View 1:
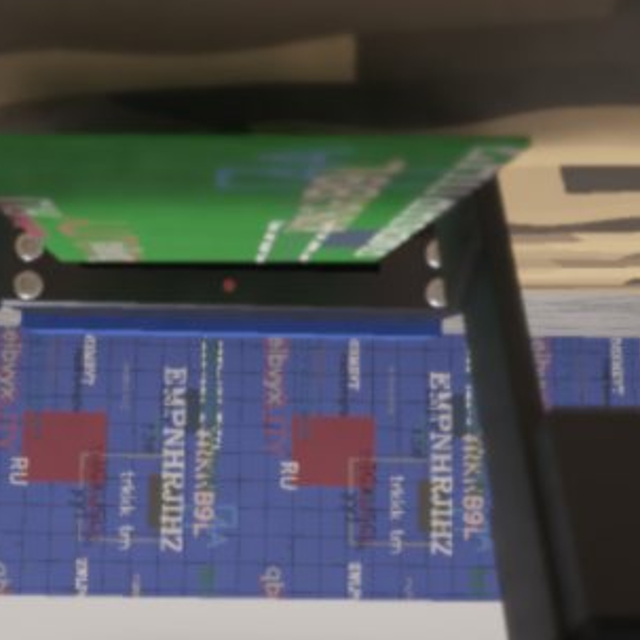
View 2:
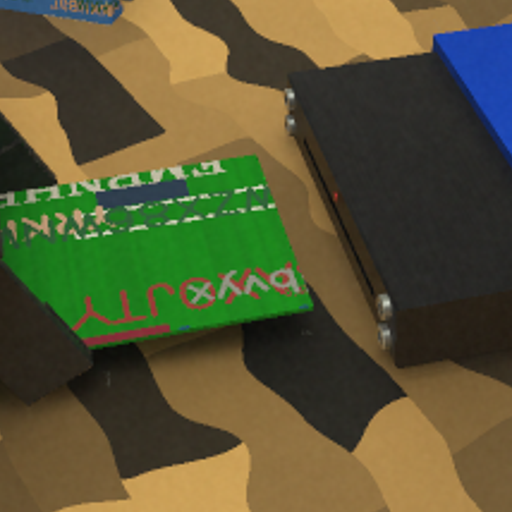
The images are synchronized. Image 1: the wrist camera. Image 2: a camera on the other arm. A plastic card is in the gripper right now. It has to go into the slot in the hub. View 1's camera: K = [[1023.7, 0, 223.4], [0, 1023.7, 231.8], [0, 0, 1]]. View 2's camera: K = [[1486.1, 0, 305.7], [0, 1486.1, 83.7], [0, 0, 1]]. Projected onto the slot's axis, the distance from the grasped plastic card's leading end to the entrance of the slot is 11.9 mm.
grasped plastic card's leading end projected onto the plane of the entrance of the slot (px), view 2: [339, 216]
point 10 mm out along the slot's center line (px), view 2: [290, 220]
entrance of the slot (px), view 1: [229, 264]
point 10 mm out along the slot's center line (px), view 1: [229, 258]
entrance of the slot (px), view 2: [336, 212]
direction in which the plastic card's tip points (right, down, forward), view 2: [0.97, -0.14, 0.18]
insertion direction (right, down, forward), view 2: [0.97, -0.14, 0.20]
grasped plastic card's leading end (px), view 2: [283, 226]
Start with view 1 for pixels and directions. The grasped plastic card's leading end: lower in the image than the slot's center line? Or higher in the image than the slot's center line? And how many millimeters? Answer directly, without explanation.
0.2 mm lower
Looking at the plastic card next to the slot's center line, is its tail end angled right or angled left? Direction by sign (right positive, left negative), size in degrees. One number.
1
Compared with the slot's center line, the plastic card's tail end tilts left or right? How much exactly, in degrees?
1 deg right
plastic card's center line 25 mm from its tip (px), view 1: [220, 237]
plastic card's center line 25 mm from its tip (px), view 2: [162, 246]
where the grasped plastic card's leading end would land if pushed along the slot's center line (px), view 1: [218, 265]
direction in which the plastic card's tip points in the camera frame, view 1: [-0.02, 0.15, 0.99]
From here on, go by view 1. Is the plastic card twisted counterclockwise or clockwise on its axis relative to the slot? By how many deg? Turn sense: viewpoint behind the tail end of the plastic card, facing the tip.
1 deg counterclockwise
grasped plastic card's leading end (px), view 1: [218, 258]
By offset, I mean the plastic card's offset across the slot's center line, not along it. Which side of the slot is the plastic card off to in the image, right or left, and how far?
Left, 2.0 mm
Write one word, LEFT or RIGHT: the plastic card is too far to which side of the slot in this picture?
LEFT
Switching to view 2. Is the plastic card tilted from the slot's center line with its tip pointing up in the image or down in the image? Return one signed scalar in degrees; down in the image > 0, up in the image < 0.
0
